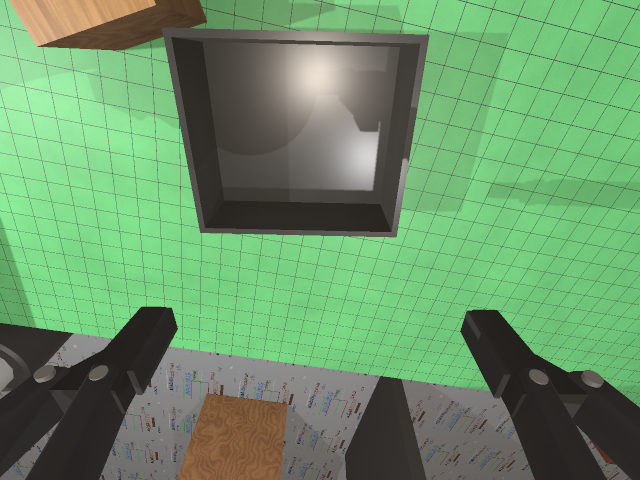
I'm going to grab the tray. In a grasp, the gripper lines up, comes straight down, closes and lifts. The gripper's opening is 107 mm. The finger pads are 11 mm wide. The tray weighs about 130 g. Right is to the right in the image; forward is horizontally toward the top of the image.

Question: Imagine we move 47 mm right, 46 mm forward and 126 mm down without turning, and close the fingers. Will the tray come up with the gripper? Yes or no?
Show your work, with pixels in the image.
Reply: Open fingertips: (310, 126) and (476, 128)
Their height above the table: 31 mm
Way in: clear.
The fingers overlap it by 21 mm from their tips.
Width at the pads: 3 mm
Once gripped, the pads press on it head-on.
Weight: about 130 g
Center of mass: (300, 137), 67 mm horizontally from the middle of where it's gripped
The pads can hold that.
Answer: Yes
